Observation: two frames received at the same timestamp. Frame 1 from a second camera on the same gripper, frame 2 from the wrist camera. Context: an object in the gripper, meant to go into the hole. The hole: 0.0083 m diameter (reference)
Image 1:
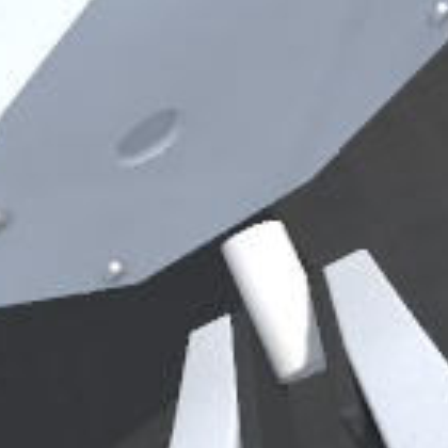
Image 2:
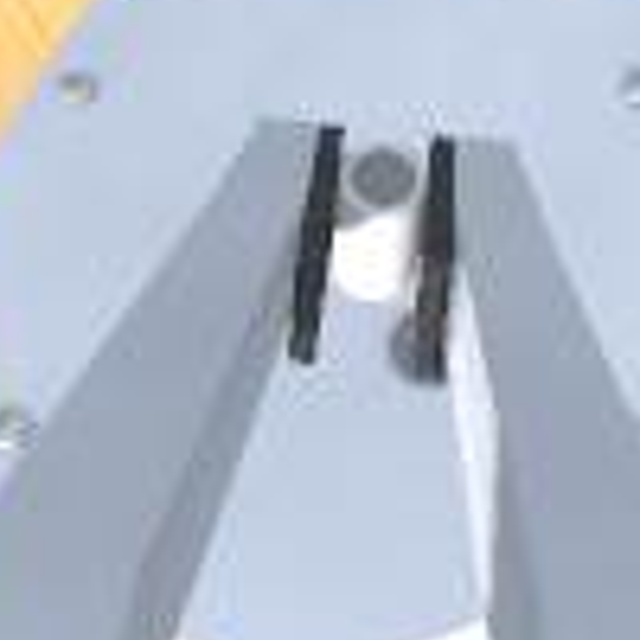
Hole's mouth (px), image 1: [151, 137]
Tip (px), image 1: [251, 236]
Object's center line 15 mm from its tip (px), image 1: [309, 365]
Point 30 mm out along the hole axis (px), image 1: [302, 348]
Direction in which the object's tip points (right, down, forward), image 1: [-0.37, -0.84, 0.41]
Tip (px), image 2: [374, 262]
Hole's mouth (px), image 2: [432, 339]
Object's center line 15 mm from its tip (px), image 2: [383, 180]
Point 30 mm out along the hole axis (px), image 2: [382, 185]
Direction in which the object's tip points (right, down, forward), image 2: [-0.07, 0.54, 0.84]
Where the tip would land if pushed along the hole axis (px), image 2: [403, 345]
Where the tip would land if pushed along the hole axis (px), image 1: [167, 121]
